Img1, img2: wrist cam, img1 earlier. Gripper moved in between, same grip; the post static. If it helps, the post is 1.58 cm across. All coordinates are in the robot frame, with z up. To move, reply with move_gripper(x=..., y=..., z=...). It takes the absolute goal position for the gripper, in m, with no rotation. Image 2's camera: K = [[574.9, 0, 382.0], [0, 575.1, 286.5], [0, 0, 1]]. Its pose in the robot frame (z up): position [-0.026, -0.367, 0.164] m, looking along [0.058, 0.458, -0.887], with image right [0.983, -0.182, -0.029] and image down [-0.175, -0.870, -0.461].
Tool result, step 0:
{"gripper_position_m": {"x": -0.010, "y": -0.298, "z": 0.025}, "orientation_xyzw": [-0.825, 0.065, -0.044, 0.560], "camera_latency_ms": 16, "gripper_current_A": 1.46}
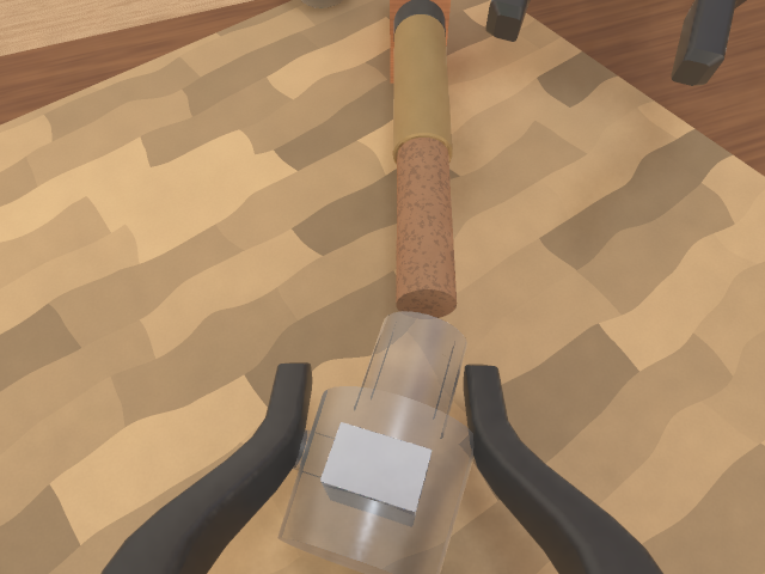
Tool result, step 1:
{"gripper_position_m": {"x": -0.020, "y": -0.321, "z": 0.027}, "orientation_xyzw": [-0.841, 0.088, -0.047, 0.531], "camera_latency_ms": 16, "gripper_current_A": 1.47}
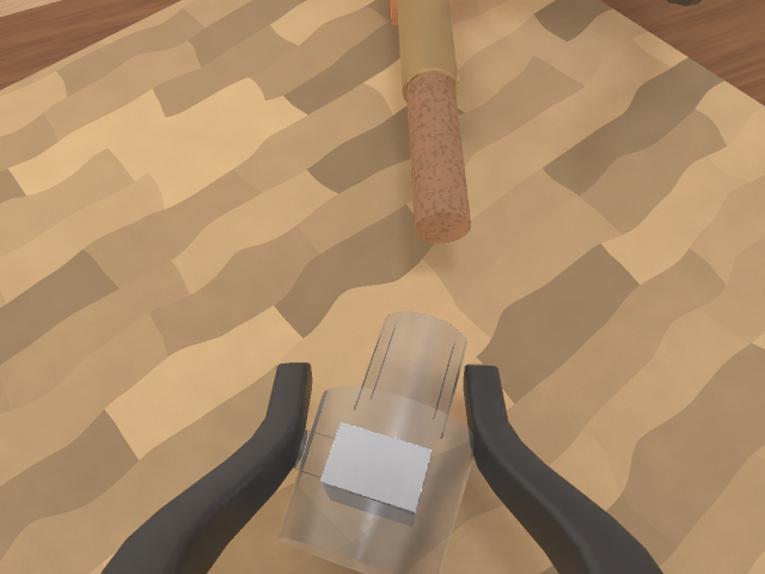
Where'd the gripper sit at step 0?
{"x": -0.010, "y": -0.298, "z": 0.025}
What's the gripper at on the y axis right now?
-0.321
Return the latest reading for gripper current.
1.47 A
